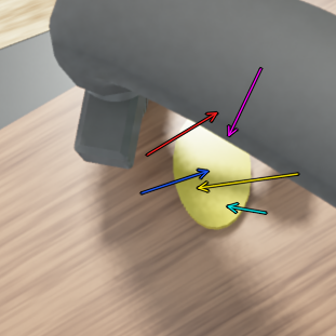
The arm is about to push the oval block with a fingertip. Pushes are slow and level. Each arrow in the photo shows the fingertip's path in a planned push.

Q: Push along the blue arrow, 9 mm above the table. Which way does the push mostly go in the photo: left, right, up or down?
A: right

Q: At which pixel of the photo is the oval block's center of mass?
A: (212, 169)

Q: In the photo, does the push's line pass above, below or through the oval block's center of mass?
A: Through it

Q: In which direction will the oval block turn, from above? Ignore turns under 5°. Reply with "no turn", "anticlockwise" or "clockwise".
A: no turn
